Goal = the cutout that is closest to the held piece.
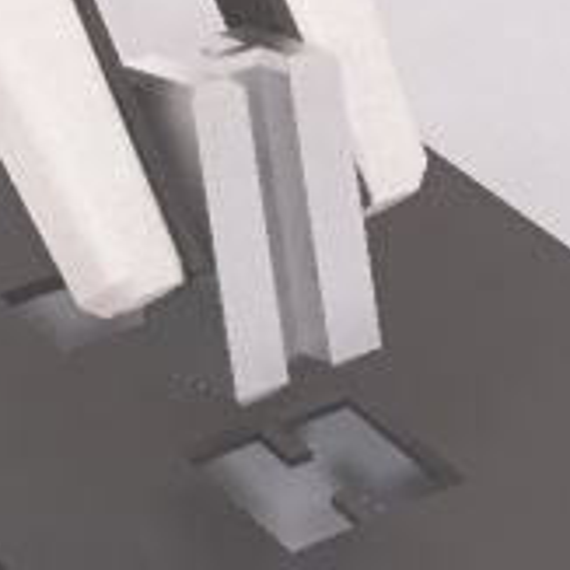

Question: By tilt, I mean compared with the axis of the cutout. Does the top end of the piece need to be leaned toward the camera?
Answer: Yes
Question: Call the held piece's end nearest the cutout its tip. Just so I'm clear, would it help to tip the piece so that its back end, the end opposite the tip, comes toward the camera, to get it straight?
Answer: Yes
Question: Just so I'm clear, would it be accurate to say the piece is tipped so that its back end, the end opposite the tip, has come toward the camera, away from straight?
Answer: No
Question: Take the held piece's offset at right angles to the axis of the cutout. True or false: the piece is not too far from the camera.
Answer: False
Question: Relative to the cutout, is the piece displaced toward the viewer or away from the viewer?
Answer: Away from the viewer
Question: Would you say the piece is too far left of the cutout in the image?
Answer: Yes
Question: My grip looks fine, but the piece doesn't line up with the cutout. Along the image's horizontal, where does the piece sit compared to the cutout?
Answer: To the left of it.
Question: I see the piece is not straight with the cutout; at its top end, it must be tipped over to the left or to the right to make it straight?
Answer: It must be tipped to the right.
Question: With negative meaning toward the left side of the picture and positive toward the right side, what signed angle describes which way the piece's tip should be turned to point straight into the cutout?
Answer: -7.6°
